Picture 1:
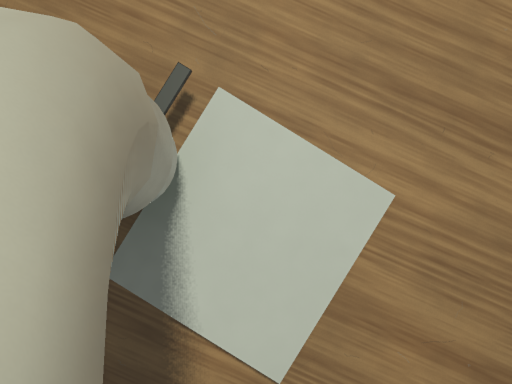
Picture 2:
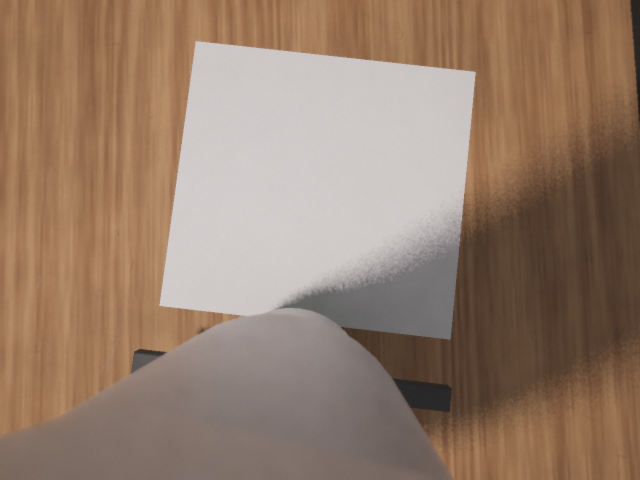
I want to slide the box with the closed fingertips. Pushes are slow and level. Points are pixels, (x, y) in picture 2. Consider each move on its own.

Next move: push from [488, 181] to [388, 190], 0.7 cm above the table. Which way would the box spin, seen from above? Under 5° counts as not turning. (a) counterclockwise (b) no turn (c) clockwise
b

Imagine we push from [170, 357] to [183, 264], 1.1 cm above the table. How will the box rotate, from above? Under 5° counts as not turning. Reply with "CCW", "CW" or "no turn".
CW

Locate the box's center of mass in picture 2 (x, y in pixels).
[320, 192]
